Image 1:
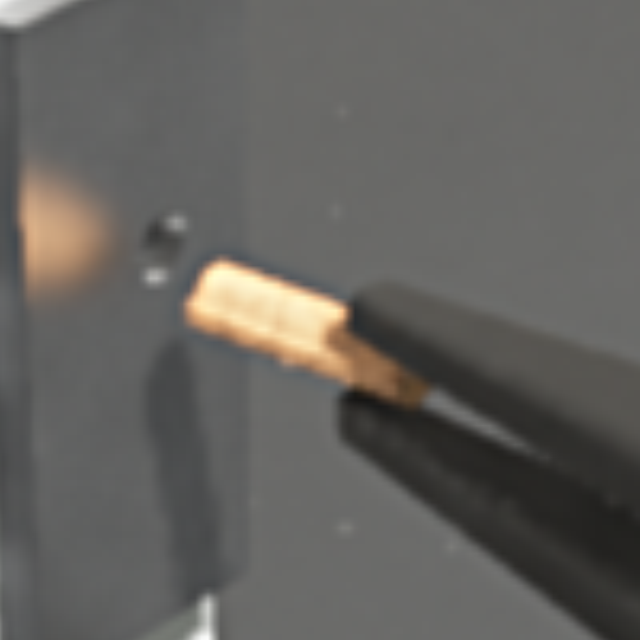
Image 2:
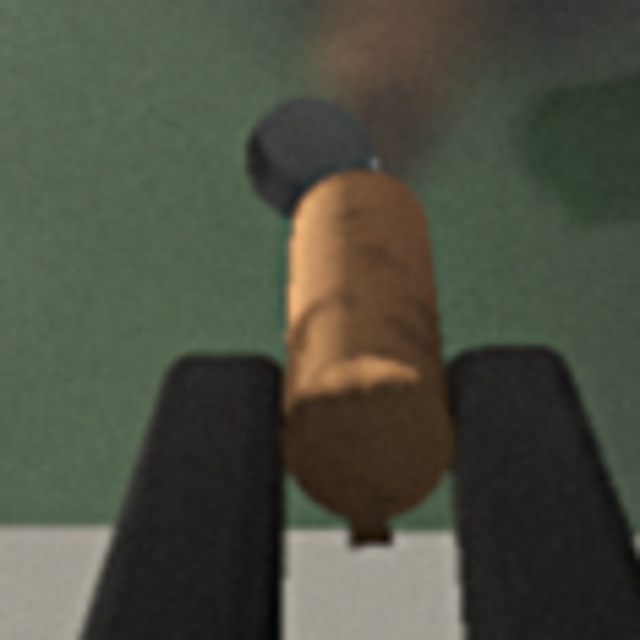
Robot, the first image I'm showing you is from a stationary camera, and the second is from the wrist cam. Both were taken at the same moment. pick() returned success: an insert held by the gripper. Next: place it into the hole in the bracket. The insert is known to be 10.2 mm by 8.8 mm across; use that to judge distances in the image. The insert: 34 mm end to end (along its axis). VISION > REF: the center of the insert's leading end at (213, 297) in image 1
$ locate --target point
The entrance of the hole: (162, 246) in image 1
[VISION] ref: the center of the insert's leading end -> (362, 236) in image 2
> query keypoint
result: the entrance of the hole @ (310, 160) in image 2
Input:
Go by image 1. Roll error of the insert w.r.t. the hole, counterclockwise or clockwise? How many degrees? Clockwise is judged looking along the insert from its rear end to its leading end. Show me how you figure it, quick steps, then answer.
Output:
Across its leading end, its midline runs from (212, 326) to (215, 267)
Matched to the hole, that would run from (212, 326) to (215, 267)
So it's rolled about 0°
So: 0°

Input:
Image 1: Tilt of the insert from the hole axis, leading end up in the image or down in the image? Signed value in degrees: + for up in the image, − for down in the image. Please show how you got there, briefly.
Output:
Leading end at (213, 297)
20 mm back along its center line: (335, 342)
If it were straight, that would be at (330, 335)
The difference has a component of 5.5 px down in the image
At about 7.74 px/mm, that's 5.5 / 7.74 = 0.7 mm
Its rear end leans asin(0.7 / 20) = 2° that way, so its leading end points up in the image
So: 2
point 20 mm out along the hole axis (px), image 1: (277, 282)
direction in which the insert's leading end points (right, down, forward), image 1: [-0.78, -0.41, 0.48]
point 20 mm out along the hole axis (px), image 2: (282, 271)
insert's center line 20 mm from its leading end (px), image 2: (365, 345)
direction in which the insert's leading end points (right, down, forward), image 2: [0.01, -0.15, 0.99]
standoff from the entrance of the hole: 10.2 mm
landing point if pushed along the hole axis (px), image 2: (371, 182)
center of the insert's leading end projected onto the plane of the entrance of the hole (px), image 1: (155, 278)
